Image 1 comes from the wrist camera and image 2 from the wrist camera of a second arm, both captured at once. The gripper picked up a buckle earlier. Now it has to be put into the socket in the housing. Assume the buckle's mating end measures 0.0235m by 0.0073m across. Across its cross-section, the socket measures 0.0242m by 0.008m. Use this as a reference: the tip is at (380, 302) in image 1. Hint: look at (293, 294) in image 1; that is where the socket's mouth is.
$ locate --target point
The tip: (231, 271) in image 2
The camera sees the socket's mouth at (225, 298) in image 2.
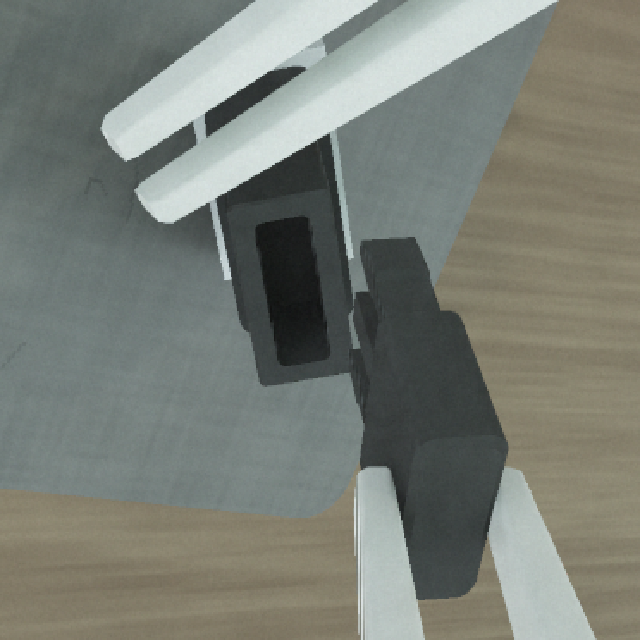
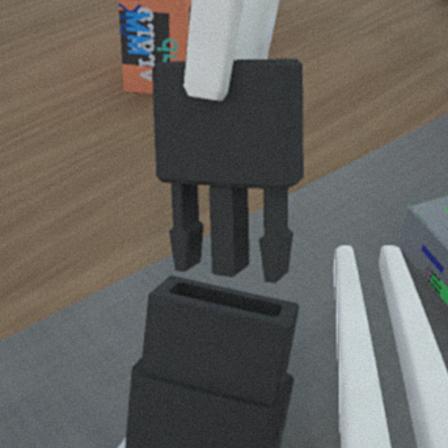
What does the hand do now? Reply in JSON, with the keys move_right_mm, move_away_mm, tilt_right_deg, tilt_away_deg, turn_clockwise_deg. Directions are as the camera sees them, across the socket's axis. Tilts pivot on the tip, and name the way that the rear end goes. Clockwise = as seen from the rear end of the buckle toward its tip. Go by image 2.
{"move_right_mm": -0.3, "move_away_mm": 11.5, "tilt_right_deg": 10, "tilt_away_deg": 0, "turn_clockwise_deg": -10}

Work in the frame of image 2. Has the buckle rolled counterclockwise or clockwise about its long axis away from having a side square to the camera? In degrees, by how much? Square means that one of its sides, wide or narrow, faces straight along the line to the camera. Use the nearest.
Clockwise, 25°

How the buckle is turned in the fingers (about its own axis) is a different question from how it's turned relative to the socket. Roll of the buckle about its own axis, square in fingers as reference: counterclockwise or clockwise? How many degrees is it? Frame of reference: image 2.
Clockwise, 1°

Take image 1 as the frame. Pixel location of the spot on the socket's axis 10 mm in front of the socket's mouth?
(300, 330)

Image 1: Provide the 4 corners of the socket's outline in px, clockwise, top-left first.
(252, 224), (310, 214), (332, 358), (278, 368)

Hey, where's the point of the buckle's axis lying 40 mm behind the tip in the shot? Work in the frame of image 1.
(448, 528)

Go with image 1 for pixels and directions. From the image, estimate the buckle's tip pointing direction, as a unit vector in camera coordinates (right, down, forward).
[-0.09, -0.68, 0.73]

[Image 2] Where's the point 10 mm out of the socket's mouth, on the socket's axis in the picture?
(232, 254)

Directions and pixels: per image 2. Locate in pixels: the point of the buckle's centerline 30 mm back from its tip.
(226, 114)

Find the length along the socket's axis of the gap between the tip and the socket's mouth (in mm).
10.3 mm

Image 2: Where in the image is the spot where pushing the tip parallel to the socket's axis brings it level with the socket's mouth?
(223, 319)

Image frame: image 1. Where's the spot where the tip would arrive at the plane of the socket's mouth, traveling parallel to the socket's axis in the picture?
(369, 265)

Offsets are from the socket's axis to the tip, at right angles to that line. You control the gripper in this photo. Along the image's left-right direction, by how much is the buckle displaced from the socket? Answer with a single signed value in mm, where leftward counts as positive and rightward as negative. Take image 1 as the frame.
-11.4 mm
